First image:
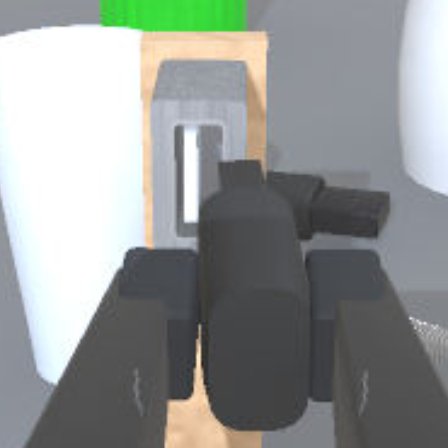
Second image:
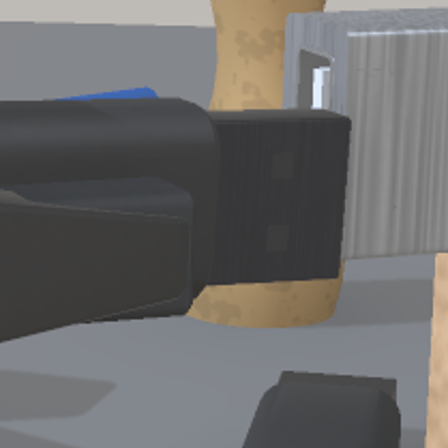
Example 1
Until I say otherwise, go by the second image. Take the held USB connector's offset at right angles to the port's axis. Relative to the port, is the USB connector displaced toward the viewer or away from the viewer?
Toward the viewer

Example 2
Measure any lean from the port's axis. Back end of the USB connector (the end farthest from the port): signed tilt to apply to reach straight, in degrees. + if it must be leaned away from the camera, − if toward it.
4°

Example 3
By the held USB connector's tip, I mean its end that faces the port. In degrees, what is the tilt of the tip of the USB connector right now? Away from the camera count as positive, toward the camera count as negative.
+4°

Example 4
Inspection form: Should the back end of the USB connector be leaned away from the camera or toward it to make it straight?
The back end should be leaned 4° away from the camera.

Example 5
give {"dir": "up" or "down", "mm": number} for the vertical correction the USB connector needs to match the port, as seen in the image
{"dir": "up", "mm": 4.3}
